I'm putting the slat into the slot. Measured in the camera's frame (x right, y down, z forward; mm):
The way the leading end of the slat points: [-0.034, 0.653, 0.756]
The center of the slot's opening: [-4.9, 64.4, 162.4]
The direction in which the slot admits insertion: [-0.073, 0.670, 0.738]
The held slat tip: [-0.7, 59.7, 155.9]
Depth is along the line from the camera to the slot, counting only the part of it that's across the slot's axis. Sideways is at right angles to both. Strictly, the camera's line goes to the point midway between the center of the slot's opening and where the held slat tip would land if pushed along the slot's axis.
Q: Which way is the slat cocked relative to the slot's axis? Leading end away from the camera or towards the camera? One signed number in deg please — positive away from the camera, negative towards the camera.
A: 1.7
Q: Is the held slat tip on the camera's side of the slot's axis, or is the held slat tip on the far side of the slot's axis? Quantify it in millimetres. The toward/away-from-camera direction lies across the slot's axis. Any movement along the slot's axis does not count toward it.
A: Camera's side, 0.4 mm
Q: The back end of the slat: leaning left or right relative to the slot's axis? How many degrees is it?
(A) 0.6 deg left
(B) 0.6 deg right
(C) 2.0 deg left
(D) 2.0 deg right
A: C
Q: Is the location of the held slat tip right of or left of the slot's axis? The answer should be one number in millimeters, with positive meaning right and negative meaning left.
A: 3.8
